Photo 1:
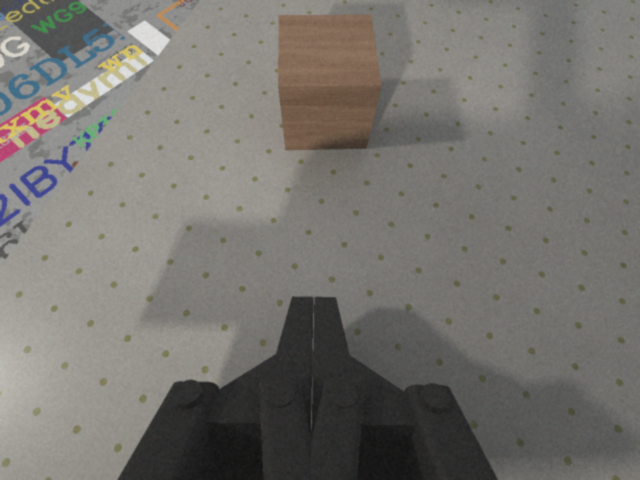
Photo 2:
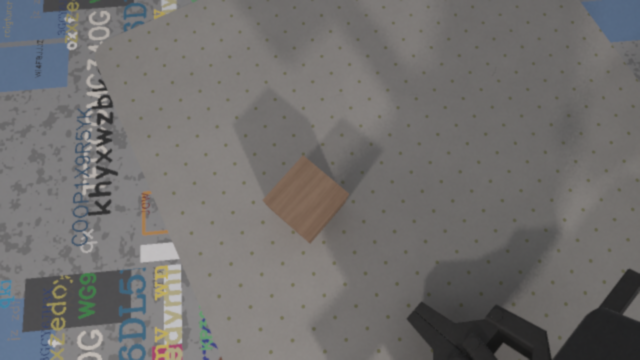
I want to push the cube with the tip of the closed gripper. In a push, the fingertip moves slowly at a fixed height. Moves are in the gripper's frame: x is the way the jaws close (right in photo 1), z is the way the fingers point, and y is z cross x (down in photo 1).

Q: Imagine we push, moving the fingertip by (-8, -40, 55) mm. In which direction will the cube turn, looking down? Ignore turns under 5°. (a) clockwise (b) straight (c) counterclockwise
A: a
